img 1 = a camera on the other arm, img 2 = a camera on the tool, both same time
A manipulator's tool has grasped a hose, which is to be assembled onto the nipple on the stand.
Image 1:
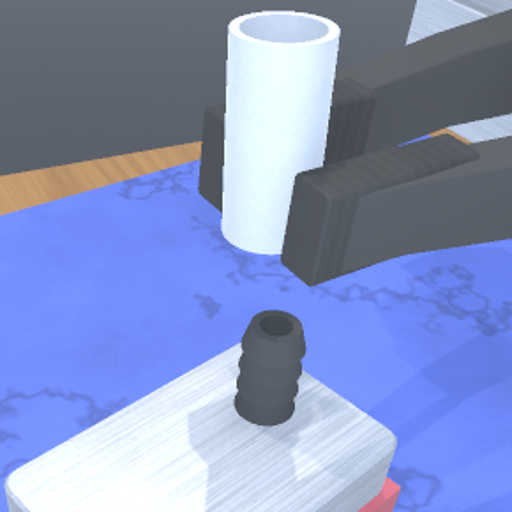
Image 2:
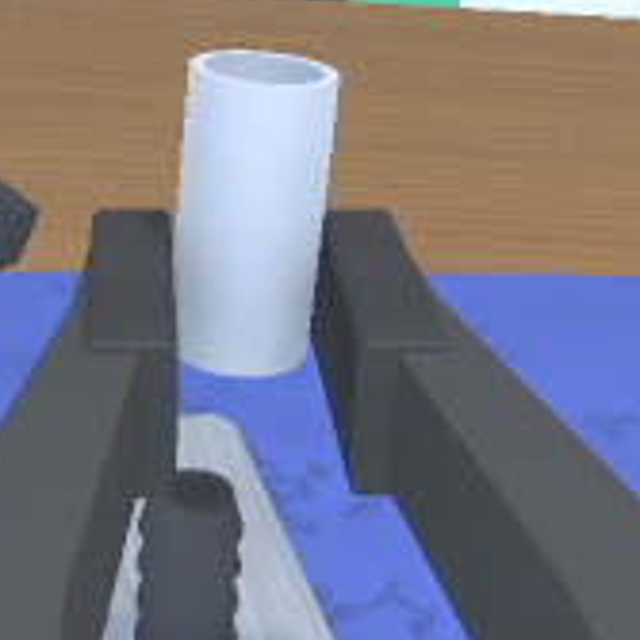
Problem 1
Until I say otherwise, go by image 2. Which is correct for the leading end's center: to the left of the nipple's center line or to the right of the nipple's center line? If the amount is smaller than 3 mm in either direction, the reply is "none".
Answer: Right

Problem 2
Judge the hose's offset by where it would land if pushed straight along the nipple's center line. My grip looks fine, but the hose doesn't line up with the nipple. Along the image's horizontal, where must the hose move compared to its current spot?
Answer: To the left of it.

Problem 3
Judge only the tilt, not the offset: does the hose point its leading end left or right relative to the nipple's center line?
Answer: Left

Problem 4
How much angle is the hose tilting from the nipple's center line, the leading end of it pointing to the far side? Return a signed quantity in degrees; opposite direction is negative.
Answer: -2

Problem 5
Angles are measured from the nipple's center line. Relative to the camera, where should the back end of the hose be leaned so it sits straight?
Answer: Toward the camera

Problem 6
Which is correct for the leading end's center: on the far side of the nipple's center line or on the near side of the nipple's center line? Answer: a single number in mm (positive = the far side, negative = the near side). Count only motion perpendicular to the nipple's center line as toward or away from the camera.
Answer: 2.1

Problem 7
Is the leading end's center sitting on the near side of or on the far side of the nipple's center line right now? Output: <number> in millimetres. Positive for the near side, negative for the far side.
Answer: -2.1
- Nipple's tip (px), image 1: (276, 325)
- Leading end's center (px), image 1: (267, 231)
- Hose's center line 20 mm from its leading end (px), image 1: (275, 130)
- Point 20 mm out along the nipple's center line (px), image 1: (289, 243)
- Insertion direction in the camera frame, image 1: [-0.05, 0.70, 0.71]
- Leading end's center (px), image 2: (236, 346)
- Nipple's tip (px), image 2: (192, 491)
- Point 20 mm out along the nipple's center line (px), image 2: (198, 356)
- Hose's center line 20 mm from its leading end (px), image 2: (251, 200)
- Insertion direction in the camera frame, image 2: [-0.04, 0.94, 0.34]
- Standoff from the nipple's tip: 20.7 mm
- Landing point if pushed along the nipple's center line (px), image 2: (228, 484)
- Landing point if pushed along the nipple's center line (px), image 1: (256, 315)

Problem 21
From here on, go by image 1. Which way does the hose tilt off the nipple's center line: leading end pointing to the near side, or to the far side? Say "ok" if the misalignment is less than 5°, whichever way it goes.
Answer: ok
